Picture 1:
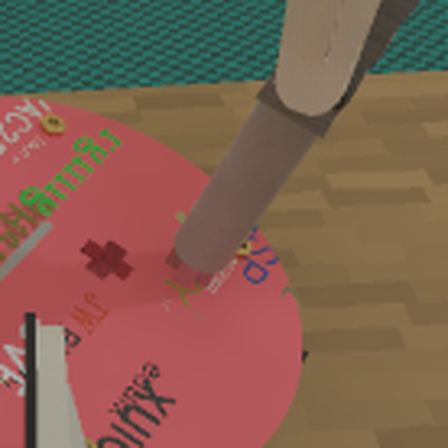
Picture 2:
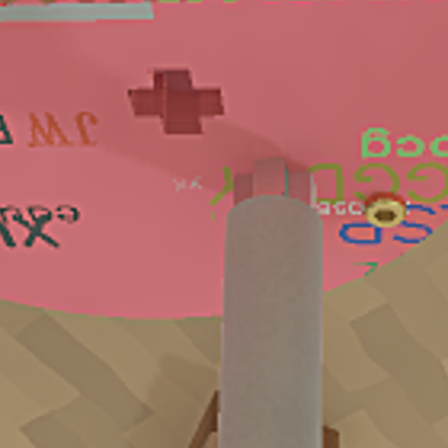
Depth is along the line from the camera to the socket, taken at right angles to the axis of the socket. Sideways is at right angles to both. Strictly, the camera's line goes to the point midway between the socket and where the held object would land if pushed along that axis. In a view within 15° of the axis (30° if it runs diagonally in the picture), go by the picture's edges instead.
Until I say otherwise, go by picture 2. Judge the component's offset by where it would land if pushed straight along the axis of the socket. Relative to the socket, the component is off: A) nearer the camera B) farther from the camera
B
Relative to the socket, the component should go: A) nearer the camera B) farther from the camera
A
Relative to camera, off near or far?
Far
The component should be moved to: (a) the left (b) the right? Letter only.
a
